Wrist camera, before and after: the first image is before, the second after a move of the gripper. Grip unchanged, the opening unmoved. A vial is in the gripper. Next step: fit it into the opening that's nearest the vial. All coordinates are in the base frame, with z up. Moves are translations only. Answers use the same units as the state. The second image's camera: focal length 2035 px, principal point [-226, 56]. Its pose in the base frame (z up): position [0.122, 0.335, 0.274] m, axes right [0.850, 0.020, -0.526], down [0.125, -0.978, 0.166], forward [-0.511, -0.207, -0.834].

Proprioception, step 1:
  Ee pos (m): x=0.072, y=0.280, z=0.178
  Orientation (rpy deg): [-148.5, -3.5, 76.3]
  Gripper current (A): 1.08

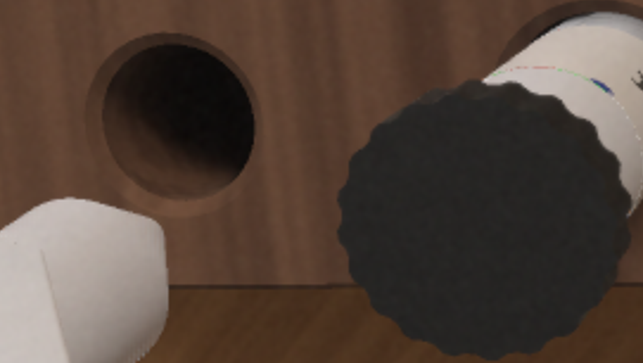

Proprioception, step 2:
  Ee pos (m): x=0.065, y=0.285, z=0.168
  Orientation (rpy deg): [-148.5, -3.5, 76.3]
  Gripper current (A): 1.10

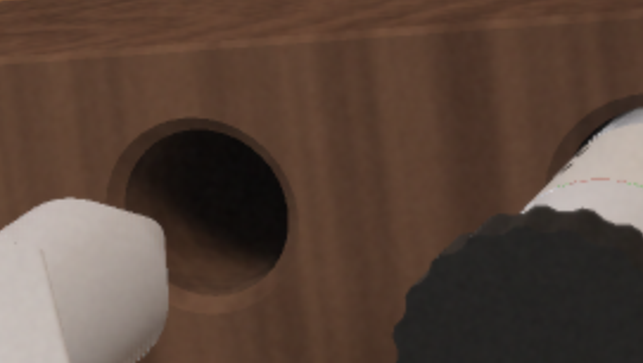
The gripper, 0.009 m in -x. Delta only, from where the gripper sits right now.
x=-0.009, y=0.000, z=0.000

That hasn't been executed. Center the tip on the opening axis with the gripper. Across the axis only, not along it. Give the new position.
x=0.066, y=0.285, z=0.168
